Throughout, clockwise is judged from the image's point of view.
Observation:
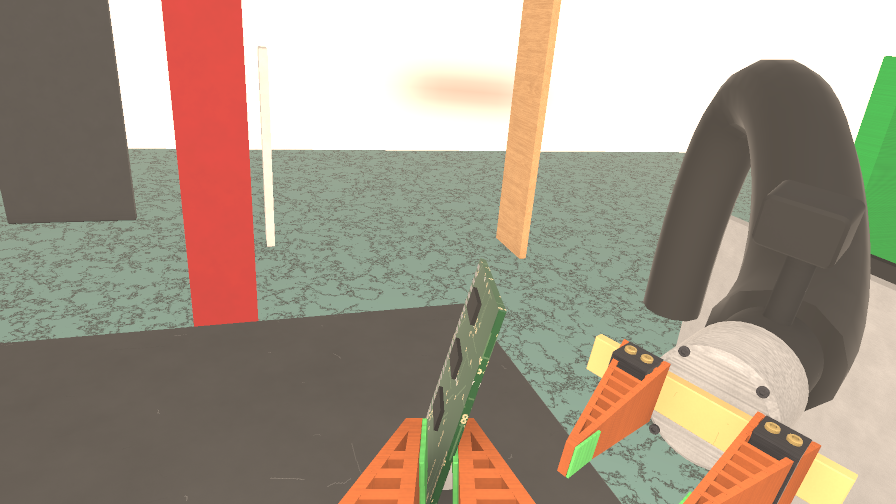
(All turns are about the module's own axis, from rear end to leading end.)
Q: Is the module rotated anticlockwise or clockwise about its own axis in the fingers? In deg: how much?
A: clockwise, 18°
